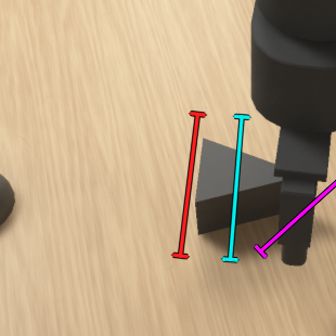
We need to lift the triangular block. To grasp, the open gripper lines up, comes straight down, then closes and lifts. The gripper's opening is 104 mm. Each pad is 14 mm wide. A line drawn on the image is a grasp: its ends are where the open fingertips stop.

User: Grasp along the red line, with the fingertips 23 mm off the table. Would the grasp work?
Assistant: No.
